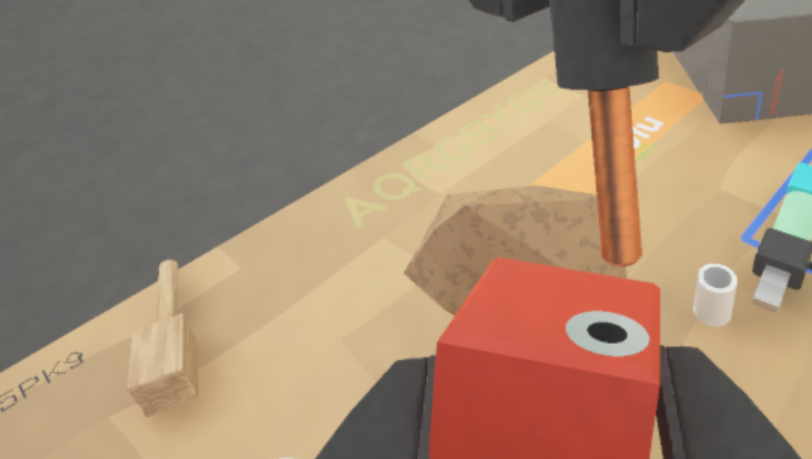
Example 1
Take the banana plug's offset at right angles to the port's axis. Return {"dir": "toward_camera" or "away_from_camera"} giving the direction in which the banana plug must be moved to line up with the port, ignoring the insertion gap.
{"dir": "away_from_camera"}

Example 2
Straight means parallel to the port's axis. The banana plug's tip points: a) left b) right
b

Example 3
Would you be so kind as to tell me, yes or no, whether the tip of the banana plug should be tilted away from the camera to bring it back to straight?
No

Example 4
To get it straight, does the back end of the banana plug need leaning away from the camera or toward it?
Away from the camera

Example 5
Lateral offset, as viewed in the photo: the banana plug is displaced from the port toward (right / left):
Right
